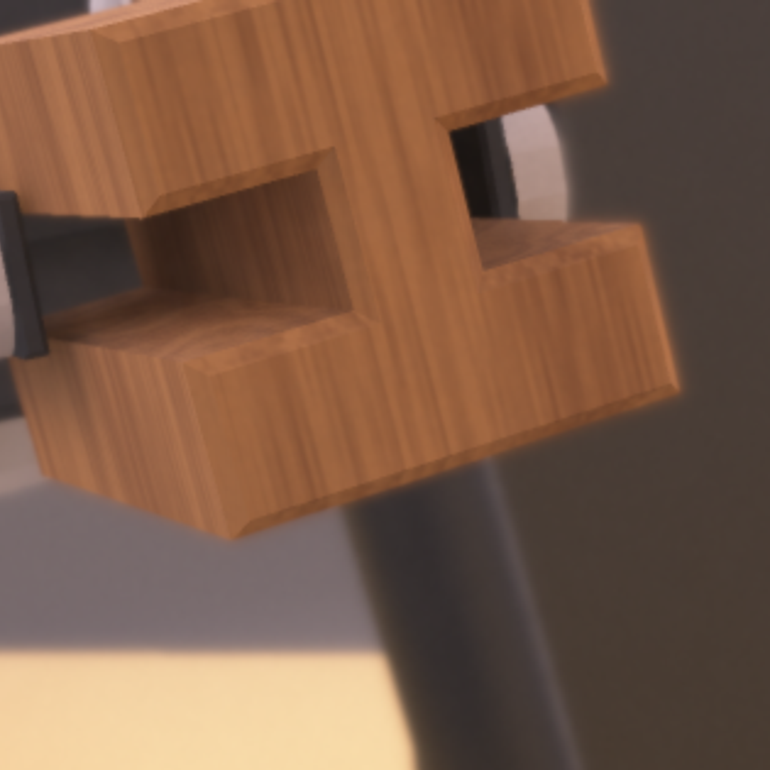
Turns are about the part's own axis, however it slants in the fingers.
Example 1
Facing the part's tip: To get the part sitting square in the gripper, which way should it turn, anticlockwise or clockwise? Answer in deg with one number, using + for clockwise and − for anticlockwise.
4.4
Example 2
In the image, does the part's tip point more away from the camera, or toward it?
Toward
